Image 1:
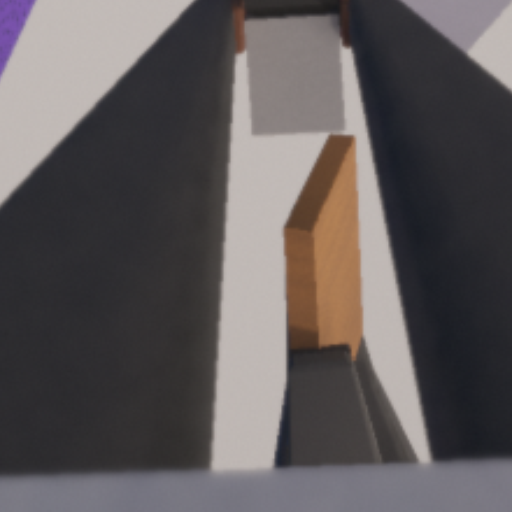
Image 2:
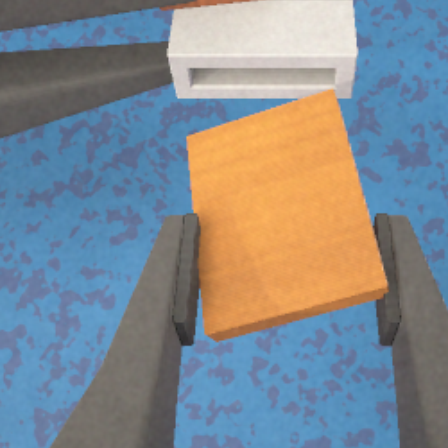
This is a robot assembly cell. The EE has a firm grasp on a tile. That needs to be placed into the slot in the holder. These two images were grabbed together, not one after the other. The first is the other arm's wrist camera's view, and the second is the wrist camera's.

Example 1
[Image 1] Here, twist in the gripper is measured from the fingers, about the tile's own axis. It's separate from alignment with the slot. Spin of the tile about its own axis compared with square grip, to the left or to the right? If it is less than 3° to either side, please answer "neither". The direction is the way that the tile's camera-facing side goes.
left
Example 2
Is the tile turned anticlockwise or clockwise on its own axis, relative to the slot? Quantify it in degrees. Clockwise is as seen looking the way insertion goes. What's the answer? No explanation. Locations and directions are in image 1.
anticlockwise, 17.0°
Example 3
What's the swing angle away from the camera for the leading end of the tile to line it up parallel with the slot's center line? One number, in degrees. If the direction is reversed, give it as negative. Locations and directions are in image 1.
9.3
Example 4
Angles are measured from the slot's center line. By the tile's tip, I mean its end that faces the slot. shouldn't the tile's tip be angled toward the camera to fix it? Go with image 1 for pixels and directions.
no
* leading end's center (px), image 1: (322, 177)
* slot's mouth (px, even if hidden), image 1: (296, 95)
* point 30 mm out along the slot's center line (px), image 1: (307, 270)
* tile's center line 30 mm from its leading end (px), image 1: (329, 332)
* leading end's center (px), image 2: (262, 119)
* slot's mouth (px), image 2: (263, 78)
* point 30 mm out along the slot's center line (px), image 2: (259, 196)
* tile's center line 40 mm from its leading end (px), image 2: (296, 310)
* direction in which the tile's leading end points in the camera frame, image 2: [-0.16, -0.83, 0.54]
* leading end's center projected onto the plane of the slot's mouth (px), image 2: (263, 67)
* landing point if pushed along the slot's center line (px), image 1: (316, 94)
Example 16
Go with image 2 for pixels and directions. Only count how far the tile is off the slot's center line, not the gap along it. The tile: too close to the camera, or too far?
Too close
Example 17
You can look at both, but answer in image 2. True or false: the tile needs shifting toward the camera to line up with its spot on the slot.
False
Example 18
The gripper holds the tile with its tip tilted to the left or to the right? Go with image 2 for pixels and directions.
The tip is tilted to the left.
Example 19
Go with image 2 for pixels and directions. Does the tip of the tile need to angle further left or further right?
Further right
